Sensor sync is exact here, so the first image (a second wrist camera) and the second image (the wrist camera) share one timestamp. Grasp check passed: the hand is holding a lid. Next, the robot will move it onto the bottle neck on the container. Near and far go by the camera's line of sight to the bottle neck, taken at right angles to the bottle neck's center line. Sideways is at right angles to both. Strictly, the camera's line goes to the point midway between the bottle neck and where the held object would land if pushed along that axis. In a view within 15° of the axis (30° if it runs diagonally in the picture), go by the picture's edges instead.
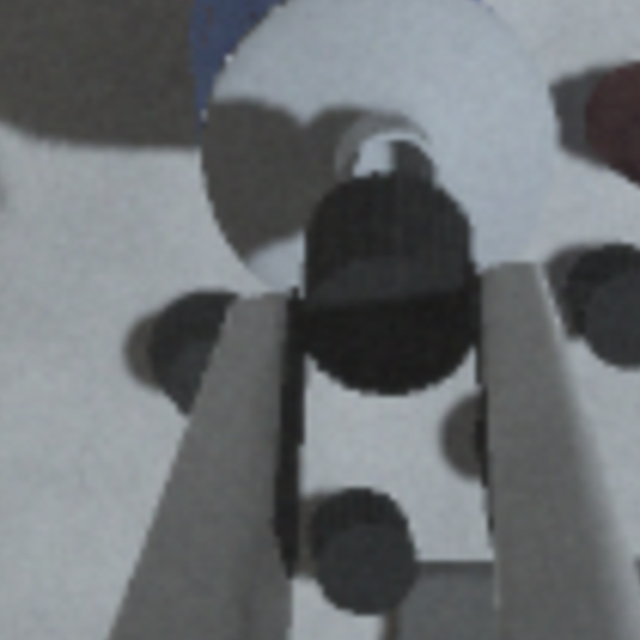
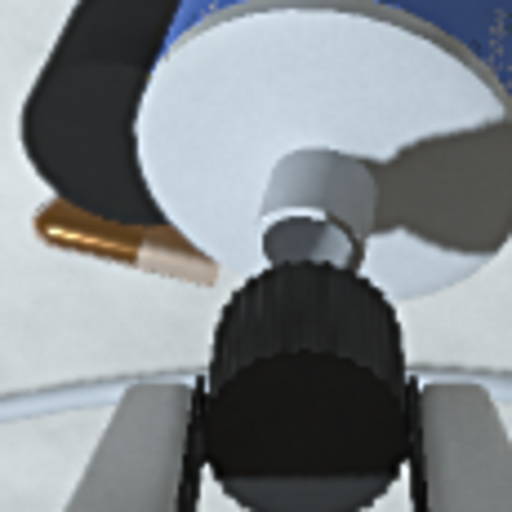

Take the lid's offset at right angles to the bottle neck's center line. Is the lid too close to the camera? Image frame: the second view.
Yes.

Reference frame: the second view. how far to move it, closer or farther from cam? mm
farther, 2.8 mm

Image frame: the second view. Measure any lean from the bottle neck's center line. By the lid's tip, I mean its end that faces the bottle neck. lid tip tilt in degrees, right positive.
-6

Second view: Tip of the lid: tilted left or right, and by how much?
Left by 6°

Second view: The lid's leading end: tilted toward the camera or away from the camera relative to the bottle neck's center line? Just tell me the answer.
away

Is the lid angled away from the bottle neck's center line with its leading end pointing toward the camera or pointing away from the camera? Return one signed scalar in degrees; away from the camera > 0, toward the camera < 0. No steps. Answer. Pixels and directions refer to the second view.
19

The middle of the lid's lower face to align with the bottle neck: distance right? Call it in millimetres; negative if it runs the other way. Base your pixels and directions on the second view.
-2.3

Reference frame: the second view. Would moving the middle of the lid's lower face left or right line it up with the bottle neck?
left
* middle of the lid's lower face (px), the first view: [388, 240]
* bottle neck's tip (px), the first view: [394, 180]
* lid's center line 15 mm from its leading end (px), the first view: [388, 327]
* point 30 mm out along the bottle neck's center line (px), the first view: [431, 259]
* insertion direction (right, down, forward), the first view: [-0.12, -0.26, 0.96]
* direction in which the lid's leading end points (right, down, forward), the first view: [0.00, -0.56, 0.83]
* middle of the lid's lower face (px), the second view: [308, 343]
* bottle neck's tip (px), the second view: [307, 250]
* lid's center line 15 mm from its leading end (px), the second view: [305, 437]
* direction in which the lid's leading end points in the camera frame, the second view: [0.00, -0.31, 0.95]
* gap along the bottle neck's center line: 14.1 mm
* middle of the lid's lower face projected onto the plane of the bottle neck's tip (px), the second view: [333, 236]
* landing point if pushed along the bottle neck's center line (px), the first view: [373, 204]

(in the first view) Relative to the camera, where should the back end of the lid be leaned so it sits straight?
Toward the camera

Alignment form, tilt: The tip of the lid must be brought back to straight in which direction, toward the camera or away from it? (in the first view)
The tip must be brought back 15° away from the camera.
